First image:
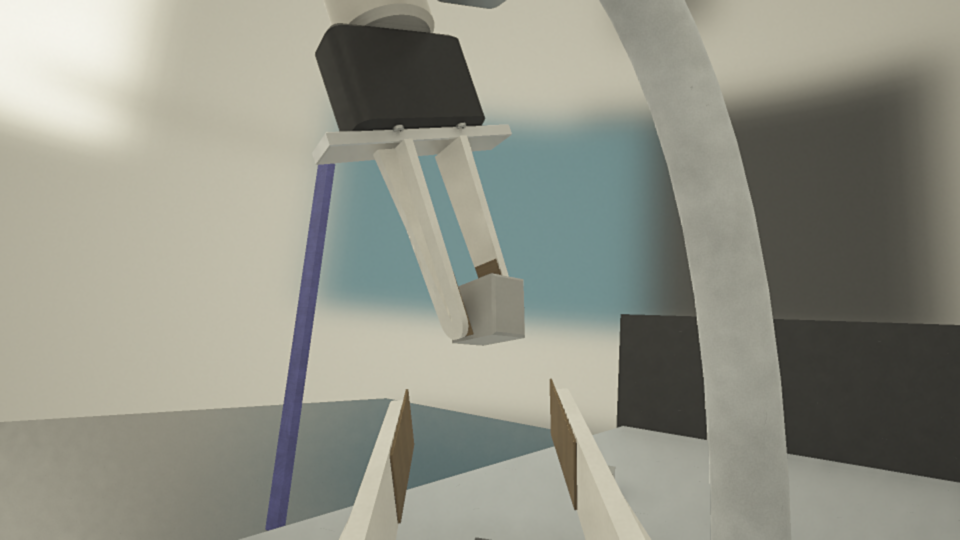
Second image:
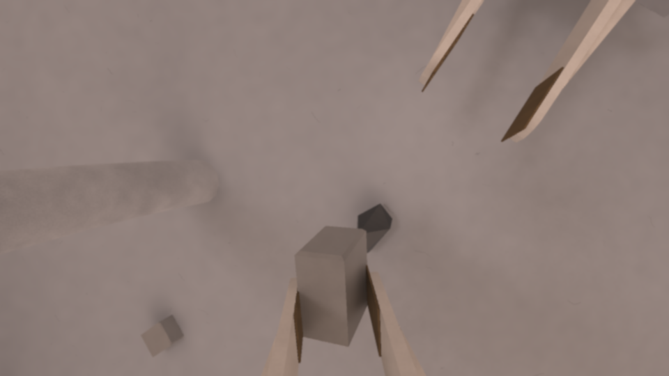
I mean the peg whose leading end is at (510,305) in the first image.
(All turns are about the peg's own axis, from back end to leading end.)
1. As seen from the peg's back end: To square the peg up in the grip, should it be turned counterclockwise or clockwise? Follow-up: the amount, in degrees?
23 degrees clockwise

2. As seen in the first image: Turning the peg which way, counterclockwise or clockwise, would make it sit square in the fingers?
counterclockwise

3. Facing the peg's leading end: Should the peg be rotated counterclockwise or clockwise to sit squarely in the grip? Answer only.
counterclockwise
